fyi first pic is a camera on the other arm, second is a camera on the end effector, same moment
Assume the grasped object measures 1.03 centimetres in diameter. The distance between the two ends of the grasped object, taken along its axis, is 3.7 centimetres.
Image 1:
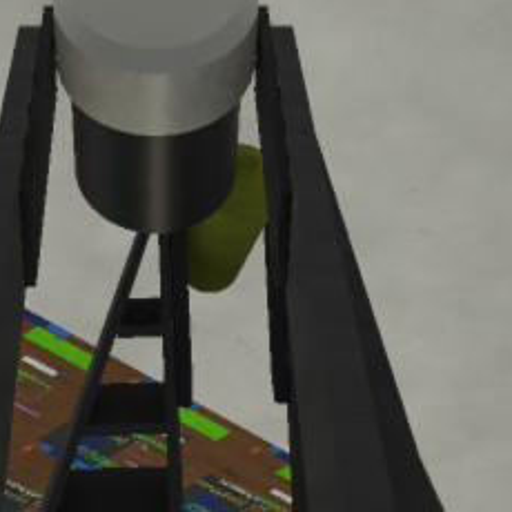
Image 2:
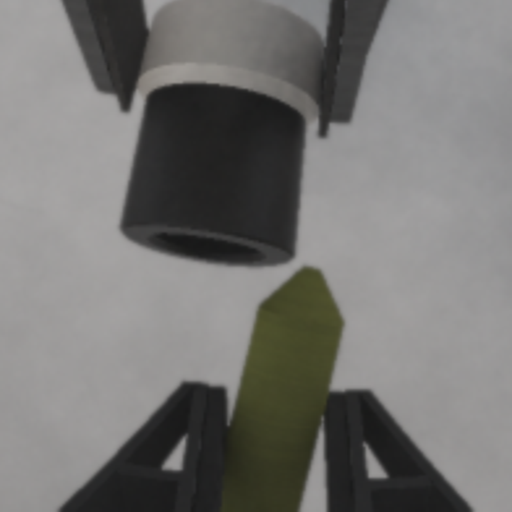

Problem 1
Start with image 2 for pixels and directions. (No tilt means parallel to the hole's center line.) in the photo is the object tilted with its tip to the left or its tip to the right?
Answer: right
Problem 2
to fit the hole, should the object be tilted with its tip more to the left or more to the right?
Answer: left
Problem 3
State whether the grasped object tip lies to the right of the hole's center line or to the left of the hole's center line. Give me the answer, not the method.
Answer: right
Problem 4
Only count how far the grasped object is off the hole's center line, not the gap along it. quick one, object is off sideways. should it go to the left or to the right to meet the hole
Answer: to the left
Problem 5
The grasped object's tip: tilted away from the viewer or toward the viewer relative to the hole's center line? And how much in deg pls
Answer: toward, 17°
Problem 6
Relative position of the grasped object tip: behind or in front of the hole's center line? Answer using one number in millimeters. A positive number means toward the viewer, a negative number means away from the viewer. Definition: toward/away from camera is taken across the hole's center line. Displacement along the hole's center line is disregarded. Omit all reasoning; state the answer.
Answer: -0.2
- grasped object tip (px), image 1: (251, 163)
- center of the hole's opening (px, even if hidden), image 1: (155, 164)
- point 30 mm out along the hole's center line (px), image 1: (155, 302)
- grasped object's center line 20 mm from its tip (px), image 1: (226, 218)
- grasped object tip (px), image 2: (312, 267)
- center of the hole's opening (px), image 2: (206, 249)
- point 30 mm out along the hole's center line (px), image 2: (176, 483)
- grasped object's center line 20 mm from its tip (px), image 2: (278, 413)
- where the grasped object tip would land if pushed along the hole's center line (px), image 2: (312, 261)
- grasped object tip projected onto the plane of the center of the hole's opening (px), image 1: (252, 159)
